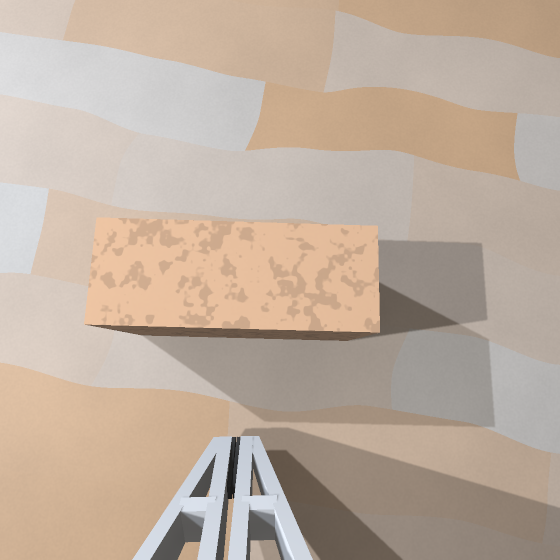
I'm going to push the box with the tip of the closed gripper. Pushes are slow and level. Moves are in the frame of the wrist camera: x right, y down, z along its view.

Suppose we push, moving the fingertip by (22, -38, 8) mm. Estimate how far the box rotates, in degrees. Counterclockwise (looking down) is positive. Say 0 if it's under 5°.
22

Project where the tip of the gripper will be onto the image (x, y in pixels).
(315, 300)

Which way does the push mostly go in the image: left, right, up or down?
up

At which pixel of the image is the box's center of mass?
(241, 288)
